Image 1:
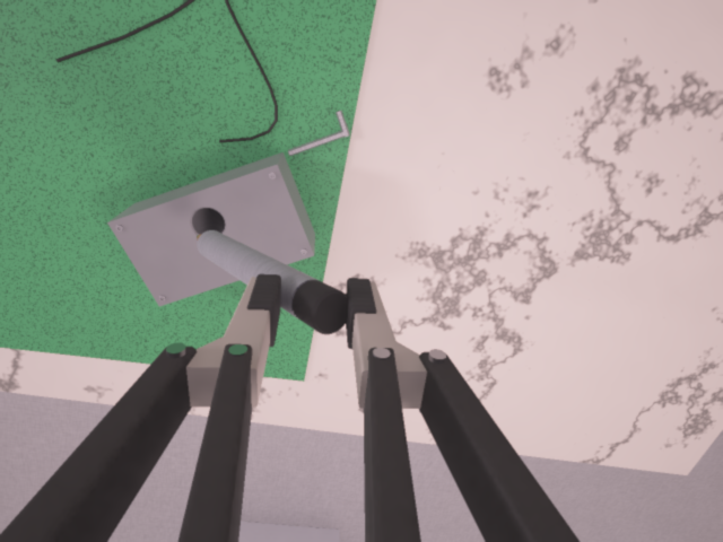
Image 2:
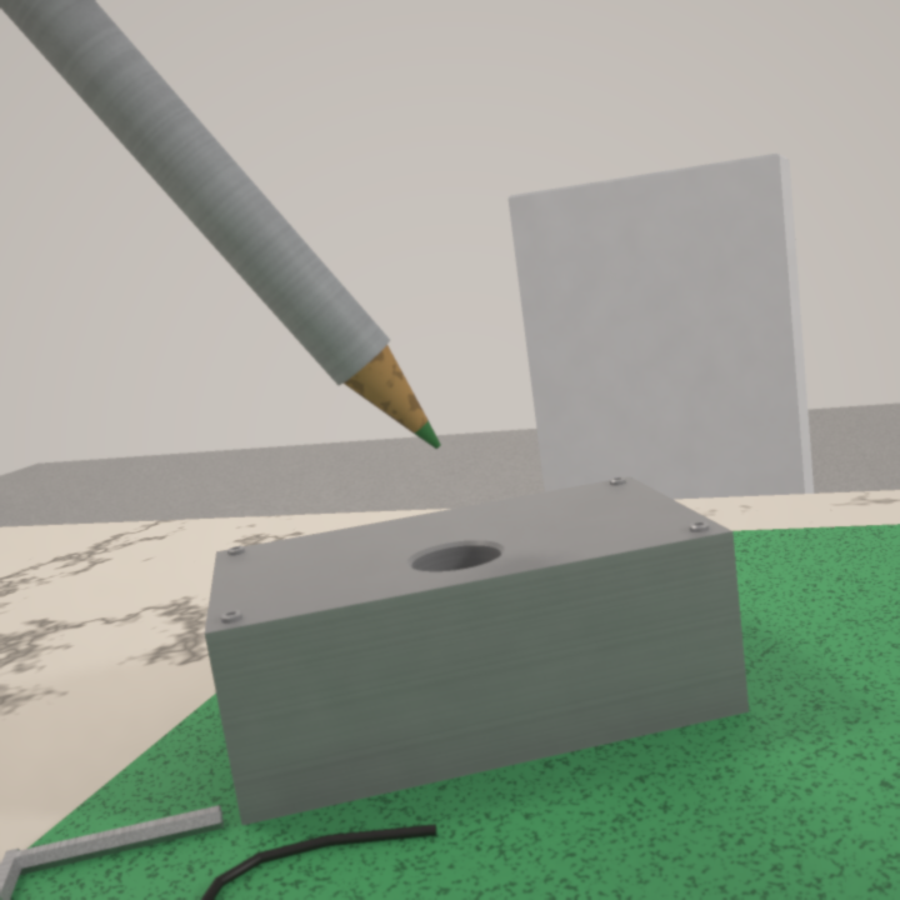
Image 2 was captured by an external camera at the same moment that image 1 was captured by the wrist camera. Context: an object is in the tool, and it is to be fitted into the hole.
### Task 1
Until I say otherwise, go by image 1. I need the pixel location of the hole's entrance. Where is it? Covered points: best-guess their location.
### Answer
(208, 223)

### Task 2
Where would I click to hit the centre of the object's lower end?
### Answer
(197, 236)

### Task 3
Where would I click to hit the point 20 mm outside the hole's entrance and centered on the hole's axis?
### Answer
(200, 234)

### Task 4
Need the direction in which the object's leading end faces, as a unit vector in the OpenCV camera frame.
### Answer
[-0.59, -0.23, 0.77]

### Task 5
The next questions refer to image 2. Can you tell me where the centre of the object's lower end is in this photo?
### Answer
(438, 446)

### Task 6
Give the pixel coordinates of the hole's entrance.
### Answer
(455, 555)

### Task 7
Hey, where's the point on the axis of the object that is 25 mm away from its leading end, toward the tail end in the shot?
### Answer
(365, 364)

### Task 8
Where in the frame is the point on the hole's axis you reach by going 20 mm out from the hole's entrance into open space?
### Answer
(443, 472)

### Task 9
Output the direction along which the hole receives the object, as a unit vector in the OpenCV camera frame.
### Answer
[0.14, 0.97, 0.19]

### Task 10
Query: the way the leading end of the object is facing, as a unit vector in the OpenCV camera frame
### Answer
[0.65, 0.74, 0.20]

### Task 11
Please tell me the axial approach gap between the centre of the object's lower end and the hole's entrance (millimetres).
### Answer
26.1

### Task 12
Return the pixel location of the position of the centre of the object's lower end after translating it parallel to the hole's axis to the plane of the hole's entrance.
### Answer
(454, 556)

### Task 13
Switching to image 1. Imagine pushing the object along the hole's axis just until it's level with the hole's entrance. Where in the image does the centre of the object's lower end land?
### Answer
(208, 222)

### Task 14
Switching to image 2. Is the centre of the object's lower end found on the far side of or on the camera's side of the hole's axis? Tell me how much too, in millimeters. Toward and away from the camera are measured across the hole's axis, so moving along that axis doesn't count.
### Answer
0.8 mm to the camera's side

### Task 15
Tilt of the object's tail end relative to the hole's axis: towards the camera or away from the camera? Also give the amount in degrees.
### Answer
2 degrees towards

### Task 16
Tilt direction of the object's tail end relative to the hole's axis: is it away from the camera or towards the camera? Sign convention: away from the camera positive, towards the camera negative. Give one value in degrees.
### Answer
-2

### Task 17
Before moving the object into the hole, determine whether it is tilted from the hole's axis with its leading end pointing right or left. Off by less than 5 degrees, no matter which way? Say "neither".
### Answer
right

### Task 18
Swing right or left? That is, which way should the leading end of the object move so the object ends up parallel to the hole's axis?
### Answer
left
